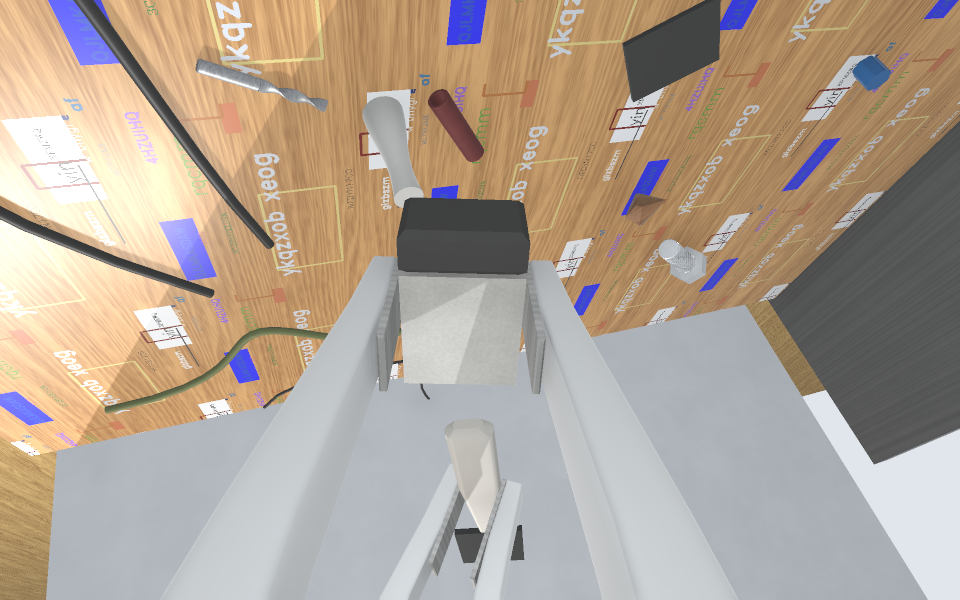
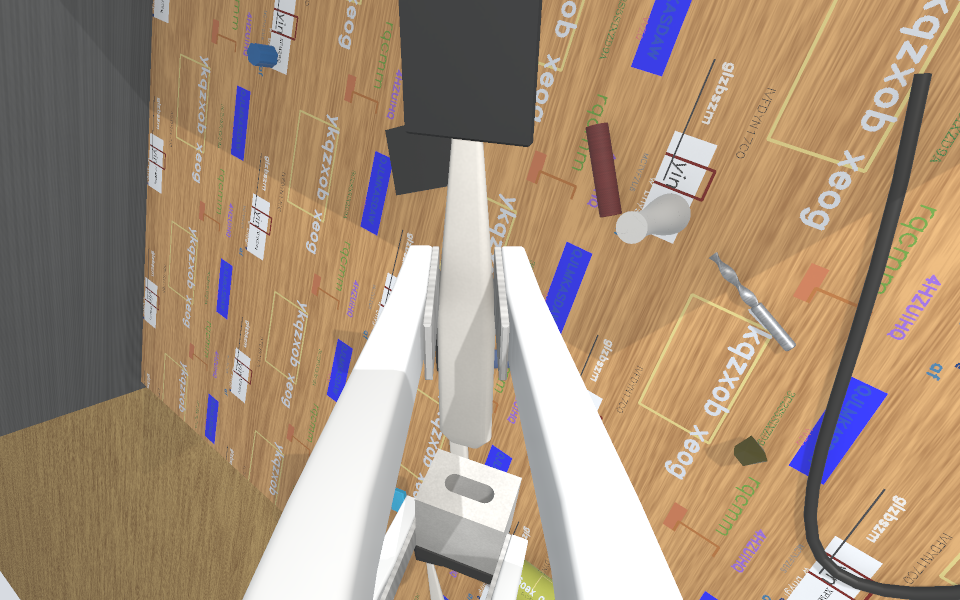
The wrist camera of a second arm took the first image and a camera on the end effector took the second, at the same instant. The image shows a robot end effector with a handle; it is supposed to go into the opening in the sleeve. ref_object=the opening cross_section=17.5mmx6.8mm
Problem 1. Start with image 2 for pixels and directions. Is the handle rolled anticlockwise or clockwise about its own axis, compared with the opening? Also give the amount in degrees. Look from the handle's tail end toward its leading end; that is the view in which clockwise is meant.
Clockwise, 1 deg
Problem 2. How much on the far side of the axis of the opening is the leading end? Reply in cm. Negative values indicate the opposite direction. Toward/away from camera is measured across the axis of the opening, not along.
+0.05
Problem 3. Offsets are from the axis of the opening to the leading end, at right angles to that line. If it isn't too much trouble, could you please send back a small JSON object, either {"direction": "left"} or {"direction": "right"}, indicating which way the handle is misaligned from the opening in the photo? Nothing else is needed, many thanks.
{"direction": "left"}
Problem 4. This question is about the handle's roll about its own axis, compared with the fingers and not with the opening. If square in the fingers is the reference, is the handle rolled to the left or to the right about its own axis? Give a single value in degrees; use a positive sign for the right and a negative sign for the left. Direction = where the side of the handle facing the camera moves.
-21
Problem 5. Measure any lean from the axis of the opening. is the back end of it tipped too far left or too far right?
left
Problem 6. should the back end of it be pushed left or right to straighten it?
right
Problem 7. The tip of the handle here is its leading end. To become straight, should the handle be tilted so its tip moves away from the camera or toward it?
It should be tilted so its tip moves away from the camera.
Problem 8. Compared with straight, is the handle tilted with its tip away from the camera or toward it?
It's tilted with its tip toward the camera.
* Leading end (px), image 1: (467, 423)
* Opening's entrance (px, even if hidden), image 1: (460, 359)
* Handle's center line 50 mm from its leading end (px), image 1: (480, 488)
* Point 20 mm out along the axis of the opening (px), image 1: (459, 406)
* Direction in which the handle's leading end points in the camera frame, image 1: [-0.08, -0.66, -0.74]
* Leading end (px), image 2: (465, 441)
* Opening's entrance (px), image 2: (469, 488)
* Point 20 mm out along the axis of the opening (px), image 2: (472, 457)
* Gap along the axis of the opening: 2.74 cm
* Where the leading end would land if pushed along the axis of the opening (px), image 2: (461, 486)
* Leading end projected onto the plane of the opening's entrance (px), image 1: (470, 360)
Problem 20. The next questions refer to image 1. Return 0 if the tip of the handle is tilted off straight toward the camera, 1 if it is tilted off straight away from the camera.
0
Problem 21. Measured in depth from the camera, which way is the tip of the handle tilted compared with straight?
Toward the camera
